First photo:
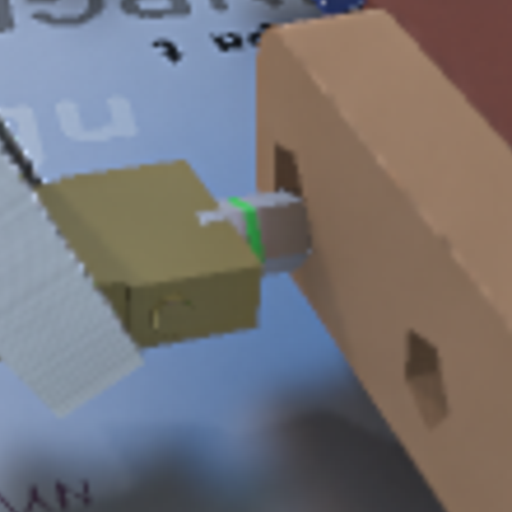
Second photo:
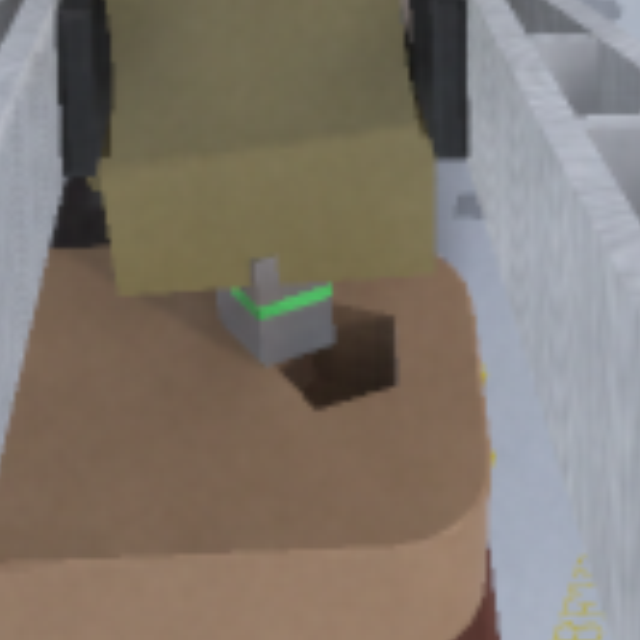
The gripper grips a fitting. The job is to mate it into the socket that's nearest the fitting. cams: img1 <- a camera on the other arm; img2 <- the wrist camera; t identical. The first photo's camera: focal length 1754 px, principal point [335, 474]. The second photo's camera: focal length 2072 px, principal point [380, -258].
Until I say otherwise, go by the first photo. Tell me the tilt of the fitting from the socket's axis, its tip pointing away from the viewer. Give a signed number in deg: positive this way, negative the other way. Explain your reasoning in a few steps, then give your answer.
Tip at [297, 229]
20 mm back along its center line: [113, 258]
If it were straight, that would be at [111, 267]
The difference has a component of 3.0 px toward the viewer
At about 2.17 px/mm, that's 3.0 / 2.17 = 1.4 mm
Its back end leans asin(1.4 / 20) = 4° that way, so its tip points away from the viewer
Answer: 4
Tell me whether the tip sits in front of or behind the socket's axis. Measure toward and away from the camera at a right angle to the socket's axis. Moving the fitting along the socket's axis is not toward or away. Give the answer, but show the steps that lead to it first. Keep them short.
The first photo: tip at [297, 229], socket at [288, 187]
The second photo: tip at [281, 319], socket at [337, 352]
Let g be the gap along the axis, d the offset away from the first photo's camera, and s the offset downward in the first photo
s ≈ 4.4 mm
In the first photo it looks 0.0 mm out along the axis: 0.95 g + 0.32 d = 0.0
In the second photo it looks -3.9 mm across the axis (right is positive): 0.8 d - 0.6 s = -3.9
Solving: g = 0.5 mm, d = -1.6 mm
Answer: In front
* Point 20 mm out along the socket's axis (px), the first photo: [103, 224]
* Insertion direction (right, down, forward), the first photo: [0.92, -0.23, 0.31]
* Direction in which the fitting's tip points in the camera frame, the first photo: [0.90, -0.20, 0.38]
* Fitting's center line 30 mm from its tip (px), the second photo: [257, 15]
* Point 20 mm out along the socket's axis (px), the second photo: [335, 141]
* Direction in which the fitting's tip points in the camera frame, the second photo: [0.02, 0.79, 0.61]
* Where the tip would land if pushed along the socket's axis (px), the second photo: [282, 323]
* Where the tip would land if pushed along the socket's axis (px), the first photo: [301, 228]
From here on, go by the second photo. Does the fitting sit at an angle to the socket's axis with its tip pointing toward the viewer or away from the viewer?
Away
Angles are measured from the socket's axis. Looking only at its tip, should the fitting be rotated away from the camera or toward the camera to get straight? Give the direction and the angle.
Toward the camera, 4°
